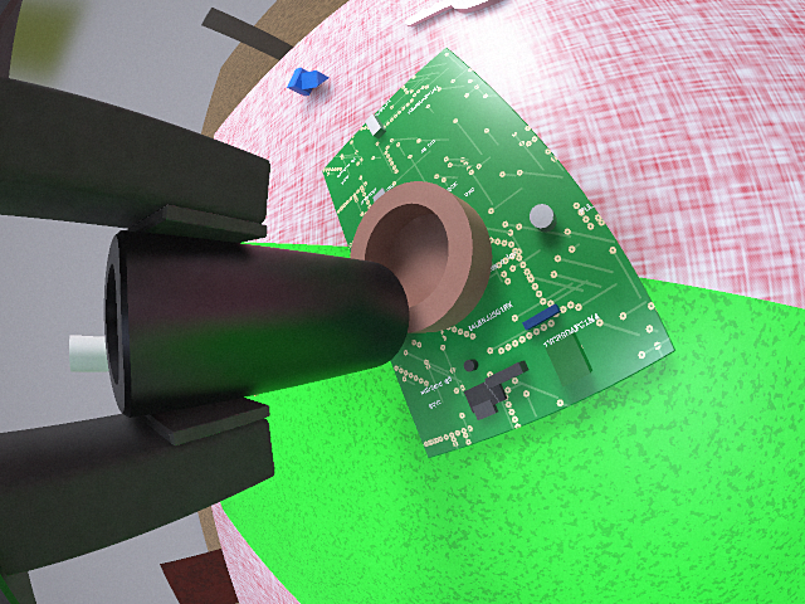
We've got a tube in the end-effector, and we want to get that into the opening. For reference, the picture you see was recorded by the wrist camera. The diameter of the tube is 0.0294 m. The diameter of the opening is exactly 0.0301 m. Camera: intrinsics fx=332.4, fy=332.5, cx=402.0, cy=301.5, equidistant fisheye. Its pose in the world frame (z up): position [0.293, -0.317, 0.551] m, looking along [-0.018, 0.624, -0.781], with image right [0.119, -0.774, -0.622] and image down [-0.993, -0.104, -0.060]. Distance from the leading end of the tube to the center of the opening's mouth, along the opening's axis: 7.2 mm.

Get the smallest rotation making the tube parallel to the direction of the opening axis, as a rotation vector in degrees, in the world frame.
[-5, 3, 0]

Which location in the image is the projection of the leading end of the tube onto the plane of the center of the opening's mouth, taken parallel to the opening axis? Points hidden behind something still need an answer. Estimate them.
(381, 315)

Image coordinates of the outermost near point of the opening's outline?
(447, 258)

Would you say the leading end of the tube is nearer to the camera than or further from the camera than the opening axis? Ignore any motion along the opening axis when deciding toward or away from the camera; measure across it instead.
further

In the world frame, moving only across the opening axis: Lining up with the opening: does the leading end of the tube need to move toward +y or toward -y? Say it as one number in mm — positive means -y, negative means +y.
5

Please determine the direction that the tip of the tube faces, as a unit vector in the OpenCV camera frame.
[0.55, 0.00, 0.83]

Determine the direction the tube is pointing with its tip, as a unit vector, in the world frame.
[0.05, 0.09, -0.99]

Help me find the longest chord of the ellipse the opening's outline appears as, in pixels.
106 px

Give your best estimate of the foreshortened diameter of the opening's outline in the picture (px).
82 px

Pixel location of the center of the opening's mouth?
(402, 254)

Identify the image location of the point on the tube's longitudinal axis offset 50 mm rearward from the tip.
(182, 322)

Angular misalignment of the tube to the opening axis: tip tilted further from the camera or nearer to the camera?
further

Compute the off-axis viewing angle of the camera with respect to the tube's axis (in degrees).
40.3 deg

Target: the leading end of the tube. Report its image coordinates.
(364, 314)

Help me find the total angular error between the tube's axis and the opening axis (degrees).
6.0 deg
